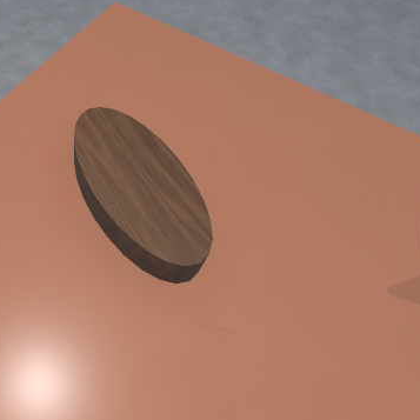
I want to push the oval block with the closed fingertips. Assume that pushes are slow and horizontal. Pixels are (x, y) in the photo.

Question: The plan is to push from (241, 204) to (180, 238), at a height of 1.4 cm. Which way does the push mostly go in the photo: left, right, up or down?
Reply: left

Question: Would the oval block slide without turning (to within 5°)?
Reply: No
